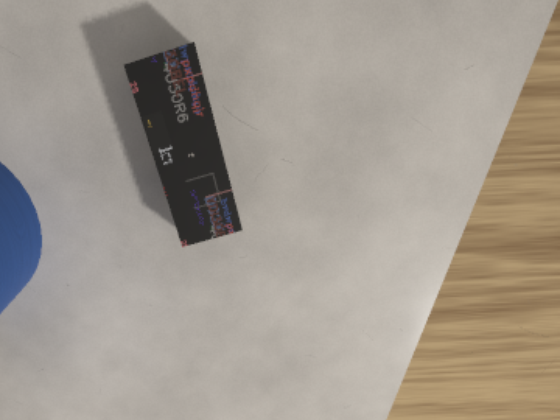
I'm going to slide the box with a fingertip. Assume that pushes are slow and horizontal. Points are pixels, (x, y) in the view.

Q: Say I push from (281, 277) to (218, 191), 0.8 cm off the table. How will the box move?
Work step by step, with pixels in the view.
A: In the view, it goes mostly up.
The center of mass is at (188, 150).
The push's line passes through the center of mass.
Pushing up, through the center of mass, slides it with almost no turn.
Answer: It slides along with almost no turn.
